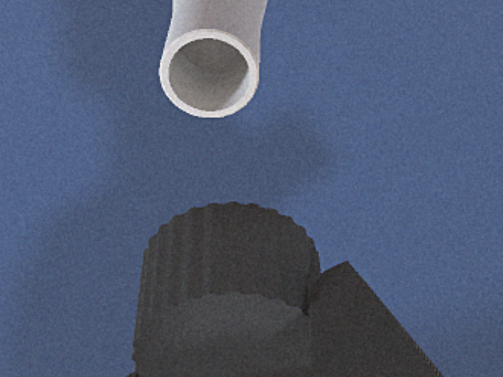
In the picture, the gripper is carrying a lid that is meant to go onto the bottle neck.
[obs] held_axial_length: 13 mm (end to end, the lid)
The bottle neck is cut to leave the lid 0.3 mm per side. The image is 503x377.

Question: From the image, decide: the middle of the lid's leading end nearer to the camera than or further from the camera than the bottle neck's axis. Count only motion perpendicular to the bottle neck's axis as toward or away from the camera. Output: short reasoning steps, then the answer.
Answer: Leading end at (231, 266), bottle neck at (209, 75)
Gap along the axis ≈ 43.9 mm
Pushed straight on, it lands at (242, 89)
Its miss has a component of 10.5 px further from the camera
Scale that way ≈ 5.35 px/mm
Offset = 10.5 / 5.35 = 2.0 mm
Answer: further
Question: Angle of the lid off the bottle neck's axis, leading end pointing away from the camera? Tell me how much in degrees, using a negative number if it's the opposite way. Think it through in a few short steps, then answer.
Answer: If it were straight, the lid would be seen about 41° from end-on
It's seen about 47° from end-on
Its back end leans 47 - 41 = 6° further from the camera, so its leading end points nearer to the camera
Answer: -6
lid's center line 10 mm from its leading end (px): (231, 335)
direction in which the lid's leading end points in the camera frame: [-0.02, -0.61, 0.80]
